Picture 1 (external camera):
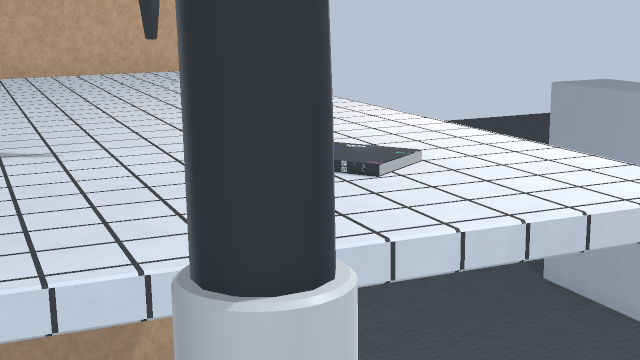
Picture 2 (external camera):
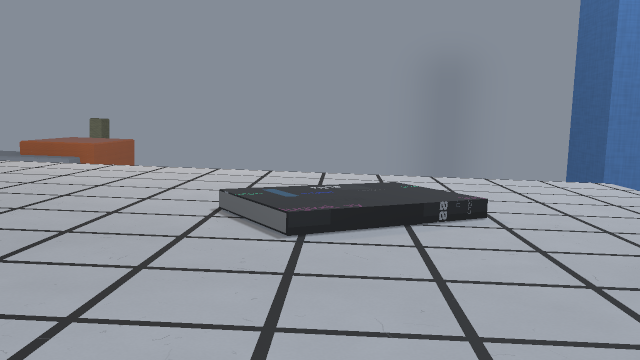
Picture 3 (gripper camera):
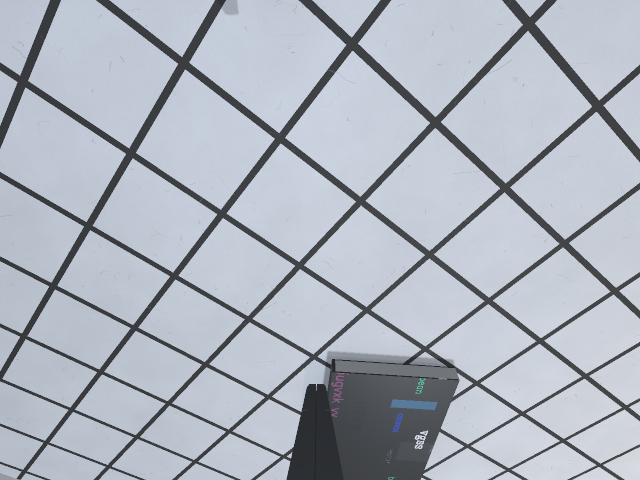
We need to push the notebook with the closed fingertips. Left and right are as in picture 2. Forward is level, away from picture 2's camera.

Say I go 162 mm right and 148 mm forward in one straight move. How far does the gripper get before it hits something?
All the way
